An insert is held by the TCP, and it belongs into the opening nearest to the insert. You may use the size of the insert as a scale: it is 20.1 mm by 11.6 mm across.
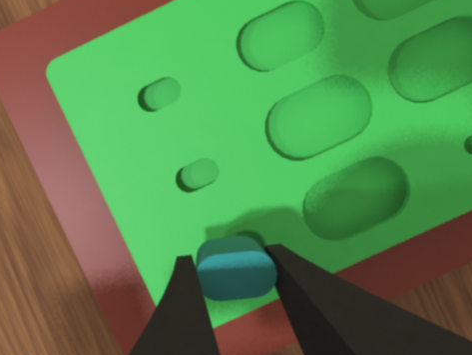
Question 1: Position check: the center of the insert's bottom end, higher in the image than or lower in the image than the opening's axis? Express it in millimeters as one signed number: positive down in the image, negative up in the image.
-2.3
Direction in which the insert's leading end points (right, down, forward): [0.06, 0.02, 1.00]
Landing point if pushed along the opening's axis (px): x=225, y=248
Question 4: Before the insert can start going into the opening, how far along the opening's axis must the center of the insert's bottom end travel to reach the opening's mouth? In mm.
Unclear when looking along the axis: roughly 0 to 16 mm. A side view would settle it.
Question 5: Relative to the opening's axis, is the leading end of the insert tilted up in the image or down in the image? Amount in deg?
Down, 3 degrees
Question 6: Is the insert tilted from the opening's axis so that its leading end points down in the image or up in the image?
Down
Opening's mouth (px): x=234, y=255
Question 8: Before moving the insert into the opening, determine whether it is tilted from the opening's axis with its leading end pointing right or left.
Right
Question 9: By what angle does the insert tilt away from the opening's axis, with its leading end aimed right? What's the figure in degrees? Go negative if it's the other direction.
2
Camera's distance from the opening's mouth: 17.1 cm
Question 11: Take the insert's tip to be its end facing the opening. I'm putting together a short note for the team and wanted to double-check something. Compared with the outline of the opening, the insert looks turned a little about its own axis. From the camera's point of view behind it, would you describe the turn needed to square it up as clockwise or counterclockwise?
Counterclockwise
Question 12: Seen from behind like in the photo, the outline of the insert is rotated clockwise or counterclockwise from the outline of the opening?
clockwise
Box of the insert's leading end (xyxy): [196, 236, 261, 276]
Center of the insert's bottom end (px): x=228, y=256
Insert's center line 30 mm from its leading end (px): x=235, y=275
